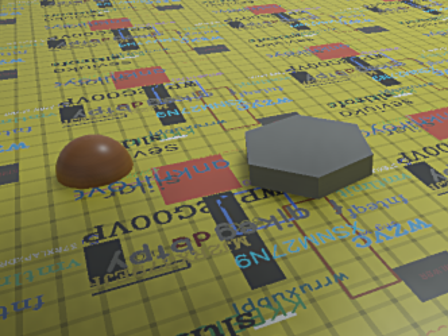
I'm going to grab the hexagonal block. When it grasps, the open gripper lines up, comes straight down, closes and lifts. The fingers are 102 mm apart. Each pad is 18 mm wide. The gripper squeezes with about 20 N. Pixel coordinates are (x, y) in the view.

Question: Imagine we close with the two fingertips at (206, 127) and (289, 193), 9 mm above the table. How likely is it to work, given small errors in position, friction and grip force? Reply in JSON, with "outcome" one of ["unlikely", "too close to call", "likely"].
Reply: {"outcome": "unlikely"}
